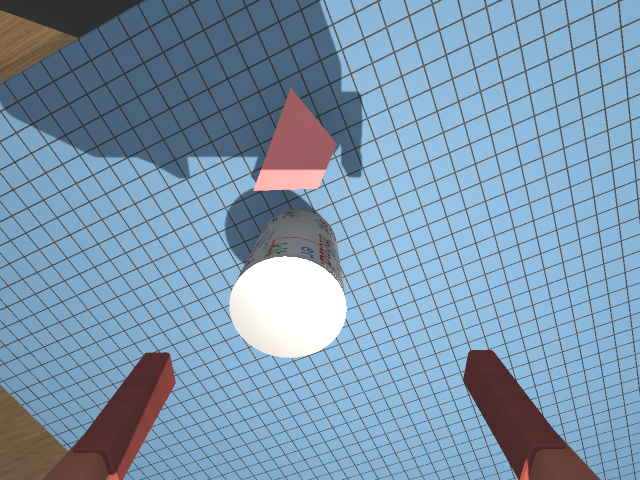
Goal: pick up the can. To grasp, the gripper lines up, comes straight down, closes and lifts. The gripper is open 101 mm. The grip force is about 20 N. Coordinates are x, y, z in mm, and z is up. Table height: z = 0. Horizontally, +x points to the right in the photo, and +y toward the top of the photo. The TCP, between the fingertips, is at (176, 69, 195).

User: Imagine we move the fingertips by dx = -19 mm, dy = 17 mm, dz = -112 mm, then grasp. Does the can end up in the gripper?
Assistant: No.

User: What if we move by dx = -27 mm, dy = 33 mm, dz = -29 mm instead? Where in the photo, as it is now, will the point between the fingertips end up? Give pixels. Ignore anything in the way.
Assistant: (252, 247)

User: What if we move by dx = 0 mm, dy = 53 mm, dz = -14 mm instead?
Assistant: (319, 207)
